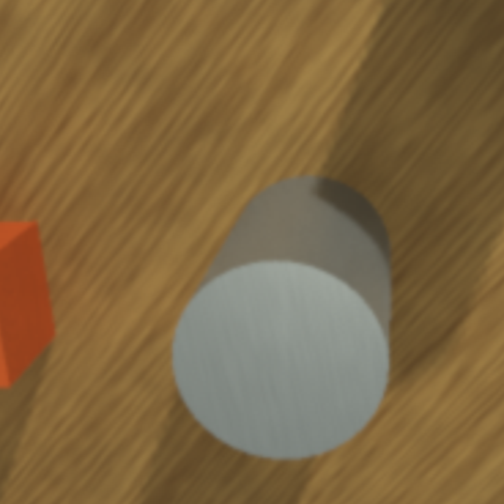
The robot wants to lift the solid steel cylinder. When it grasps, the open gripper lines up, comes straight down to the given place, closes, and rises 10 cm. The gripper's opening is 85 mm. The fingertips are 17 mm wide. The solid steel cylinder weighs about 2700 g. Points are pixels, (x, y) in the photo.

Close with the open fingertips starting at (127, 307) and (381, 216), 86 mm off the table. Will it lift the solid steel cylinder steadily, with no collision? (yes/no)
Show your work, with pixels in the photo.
Way in: clear.
The fingers overlap it by 21 mm from their tips.
They meet a corner or a slope.
That's too steep for friction to hold.
Answer: no
